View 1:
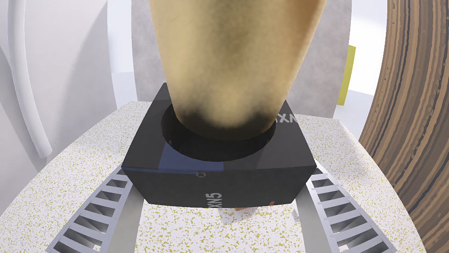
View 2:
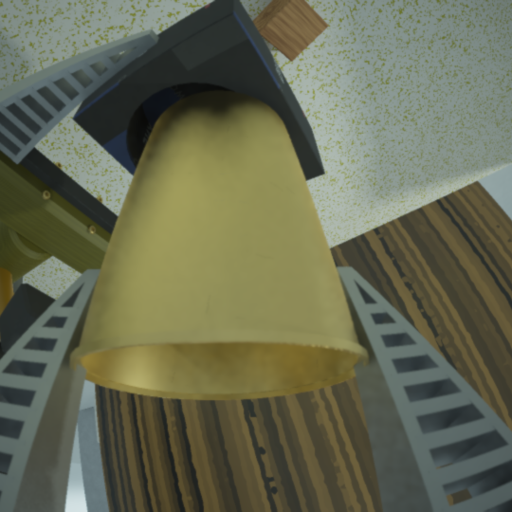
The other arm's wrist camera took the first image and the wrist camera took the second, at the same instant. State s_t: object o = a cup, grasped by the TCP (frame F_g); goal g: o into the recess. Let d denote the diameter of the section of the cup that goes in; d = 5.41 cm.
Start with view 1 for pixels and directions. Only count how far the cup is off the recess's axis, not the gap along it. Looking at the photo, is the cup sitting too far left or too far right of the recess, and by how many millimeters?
Too far right, 4 mm
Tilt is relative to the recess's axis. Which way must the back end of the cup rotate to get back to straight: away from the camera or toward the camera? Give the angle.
Away from the camera, 2°
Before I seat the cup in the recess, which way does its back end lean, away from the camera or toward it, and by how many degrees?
Toward the camera, by 2 degrees.
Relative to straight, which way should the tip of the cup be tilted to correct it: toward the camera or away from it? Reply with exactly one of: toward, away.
toward
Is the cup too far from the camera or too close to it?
Too far from the camera, by 8 mm.
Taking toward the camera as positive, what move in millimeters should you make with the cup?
8 mm
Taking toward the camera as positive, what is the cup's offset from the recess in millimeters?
-8 mm
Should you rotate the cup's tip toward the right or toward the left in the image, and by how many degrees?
Toward the right, 4°
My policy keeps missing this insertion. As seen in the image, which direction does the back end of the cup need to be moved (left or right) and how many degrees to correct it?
Left, 4 degrees
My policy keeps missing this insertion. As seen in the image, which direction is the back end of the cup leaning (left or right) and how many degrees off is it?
Right, 4 degrees
